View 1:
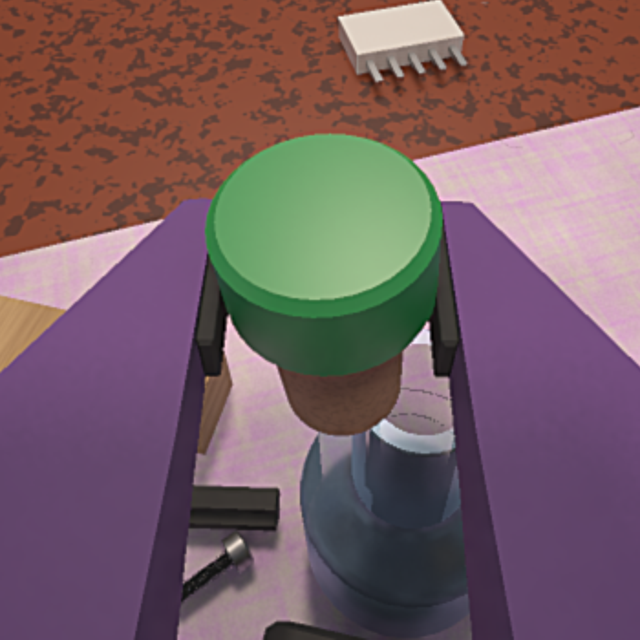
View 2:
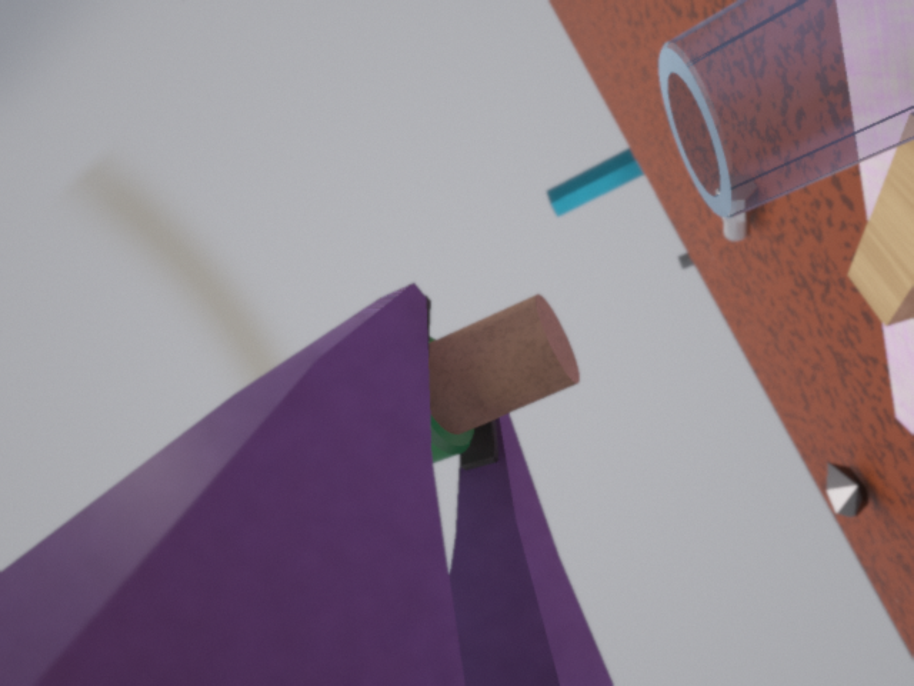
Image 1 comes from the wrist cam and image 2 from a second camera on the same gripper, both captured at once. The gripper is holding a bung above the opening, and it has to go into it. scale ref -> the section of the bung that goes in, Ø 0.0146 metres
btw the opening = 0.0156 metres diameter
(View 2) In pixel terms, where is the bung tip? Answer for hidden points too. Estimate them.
(558, 338)

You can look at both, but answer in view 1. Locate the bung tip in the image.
(342, 380)

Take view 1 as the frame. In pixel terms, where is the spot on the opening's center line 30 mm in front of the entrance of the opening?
(439, 269)

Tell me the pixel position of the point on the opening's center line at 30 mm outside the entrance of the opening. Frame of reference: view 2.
(476, 245)

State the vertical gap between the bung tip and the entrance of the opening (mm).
24.2 mm

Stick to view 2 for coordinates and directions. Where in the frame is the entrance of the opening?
(692, 136)

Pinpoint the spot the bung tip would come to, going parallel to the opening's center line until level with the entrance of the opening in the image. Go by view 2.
(747, 264)

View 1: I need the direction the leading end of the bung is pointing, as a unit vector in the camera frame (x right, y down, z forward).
[0.05, 0.65, 0.76]

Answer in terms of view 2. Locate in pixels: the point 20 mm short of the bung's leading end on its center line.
(441, 389)

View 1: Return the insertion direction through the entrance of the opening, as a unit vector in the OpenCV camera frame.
[0.01, 0.66, 0.75]

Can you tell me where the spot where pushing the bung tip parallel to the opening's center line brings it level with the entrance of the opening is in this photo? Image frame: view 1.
(344, 463)

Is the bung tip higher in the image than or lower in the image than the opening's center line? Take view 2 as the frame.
lower

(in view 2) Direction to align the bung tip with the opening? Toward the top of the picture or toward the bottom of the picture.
up

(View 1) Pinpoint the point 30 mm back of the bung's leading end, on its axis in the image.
(323, 217)

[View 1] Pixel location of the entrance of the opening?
(422, 387)
